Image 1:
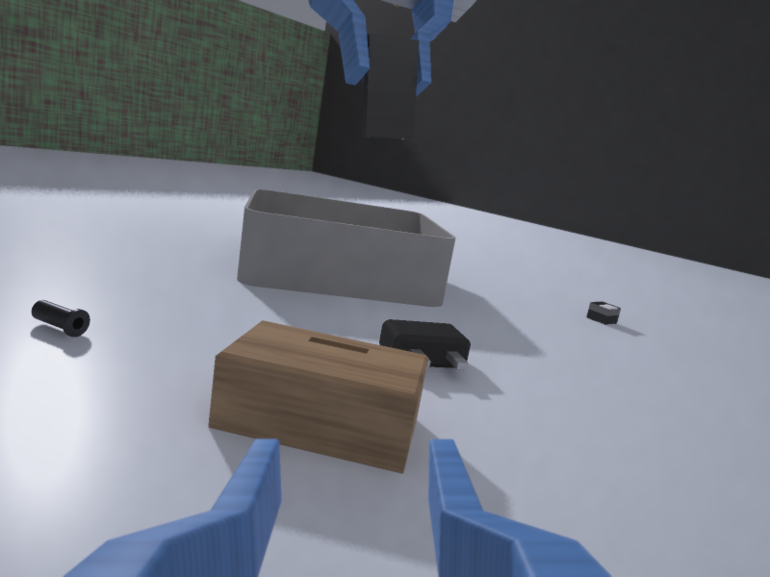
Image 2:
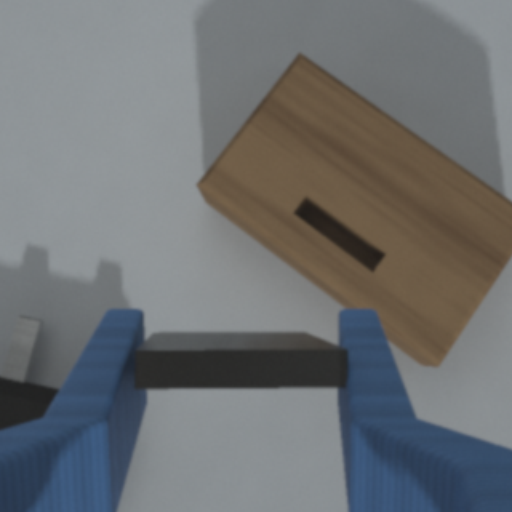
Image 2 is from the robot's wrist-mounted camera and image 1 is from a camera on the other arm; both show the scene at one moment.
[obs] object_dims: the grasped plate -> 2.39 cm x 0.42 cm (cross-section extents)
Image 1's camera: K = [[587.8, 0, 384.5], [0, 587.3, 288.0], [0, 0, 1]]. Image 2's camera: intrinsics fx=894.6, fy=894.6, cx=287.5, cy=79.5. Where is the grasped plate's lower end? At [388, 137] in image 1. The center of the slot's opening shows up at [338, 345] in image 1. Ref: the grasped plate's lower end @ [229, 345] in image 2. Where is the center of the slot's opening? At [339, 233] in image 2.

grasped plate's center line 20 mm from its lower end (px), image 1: [390, 90]
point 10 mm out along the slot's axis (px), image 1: [342, 322]
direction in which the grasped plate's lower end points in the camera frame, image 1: [-0.05, 0.97, 0.24]
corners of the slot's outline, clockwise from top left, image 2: [306, 195], [386, 254], [373, 272], [292, 213]
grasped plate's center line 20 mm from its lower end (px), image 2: [234, 355]
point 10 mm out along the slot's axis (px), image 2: [341, 228]
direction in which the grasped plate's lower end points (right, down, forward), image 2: [-0.10, 0.23, 0.97]
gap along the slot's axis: 87 mm
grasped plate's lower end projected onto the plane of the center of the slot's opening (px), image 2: [251, 348]
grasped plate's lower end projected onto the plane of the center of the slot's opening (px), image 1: [358, 322]

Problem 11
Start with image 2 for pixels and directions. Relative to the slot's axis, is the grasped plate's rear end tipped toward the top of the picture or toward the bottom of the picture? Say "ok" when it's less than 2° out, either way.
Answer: down

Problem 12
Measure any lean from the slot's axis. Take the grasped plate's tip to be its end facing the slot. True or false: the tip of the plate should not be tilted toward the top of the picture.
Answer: True

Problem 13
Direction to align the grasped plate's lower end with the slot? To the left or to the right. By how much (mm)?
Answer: 22 mm right

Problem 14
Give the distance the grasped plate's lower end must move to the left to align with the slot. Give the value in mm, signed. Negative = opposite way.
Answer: -22

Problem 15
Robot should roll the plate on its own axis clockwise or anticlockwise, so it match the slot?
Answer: clockwise

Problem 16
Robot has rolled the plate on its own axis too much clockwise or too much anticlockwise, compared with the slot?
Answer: anticlockwise

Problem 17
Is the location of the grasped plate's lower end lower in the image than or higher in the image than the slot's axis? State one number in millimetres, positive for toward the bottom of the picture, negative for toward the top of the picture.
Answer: 29

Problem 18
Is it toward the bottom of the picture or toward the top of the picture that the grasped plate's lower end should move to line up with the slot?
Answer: up

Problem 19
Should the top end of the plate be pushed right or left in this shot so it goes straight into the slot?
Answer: Left.

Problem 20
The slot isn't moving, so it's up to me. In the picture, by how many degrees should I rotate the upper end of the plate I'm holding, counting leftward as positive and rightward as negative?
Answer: 6°
